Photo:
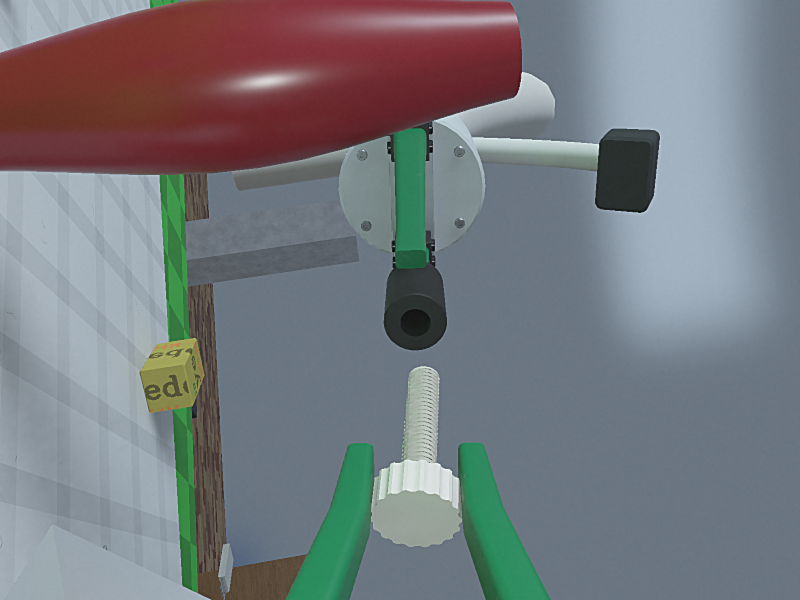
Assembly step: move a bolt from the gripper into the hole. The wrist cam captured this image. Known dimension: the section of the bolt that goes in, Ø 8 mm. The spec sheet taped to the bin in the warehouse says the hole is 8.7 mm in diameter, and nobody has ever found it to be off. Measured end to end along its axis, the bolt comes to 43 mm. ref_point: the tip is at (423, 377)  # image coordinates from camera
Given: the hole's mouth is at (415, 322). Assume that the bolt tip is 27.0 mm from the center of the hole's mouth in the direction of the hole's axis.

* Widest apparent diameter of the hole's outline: 30 px
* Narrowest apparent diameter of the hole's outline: 27 px

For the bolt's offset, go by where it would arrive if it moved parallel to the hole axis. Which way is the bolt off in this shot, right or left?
It's off to the right.
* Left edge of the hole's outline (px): (400, 323)

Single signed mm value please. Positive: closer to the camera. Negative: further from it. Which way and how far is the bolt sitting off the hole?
-2.4

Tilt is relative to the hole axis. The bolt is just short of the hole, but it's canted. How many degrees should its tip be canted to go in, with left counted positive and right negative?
+3°

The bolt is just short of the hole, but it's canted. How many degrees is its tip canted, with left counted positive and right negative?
-3°
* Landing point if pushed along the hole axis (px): (422, 330)
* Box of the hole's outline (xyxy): [400, 309, 430, 336]

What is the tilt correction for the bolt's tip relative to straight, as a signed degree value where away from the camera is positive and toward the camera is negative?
+13°

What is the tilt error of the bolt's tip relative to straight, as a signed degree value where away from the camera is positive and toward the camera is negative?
-13°
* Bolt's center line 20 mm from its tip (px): (420, 436)
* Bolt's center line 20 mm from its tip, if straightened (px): (425, 420)
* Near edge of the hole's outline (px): (415, 309)
